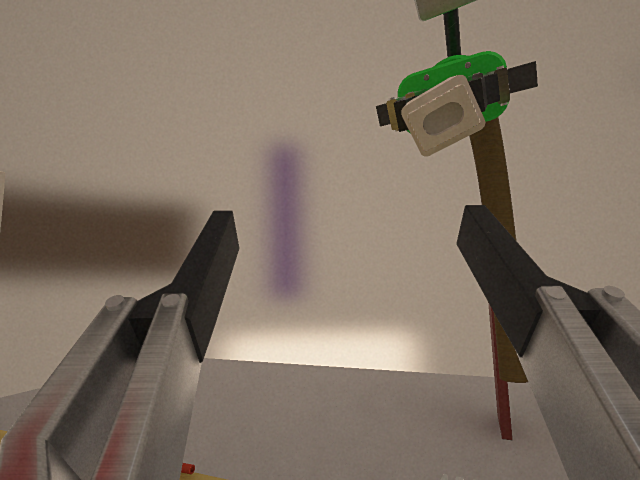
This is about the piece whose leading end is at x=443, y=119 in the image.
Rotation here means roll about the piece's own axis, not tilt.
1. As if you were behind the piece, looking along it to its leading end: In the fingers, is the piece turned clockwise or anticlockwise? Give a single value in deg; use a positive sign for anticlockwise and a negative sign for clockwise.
-15
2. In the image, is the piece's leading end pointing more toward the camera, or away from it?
toward
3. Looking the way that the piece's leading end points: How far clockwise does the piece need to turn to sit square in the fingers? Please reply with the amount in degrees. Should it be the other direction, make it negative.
-15
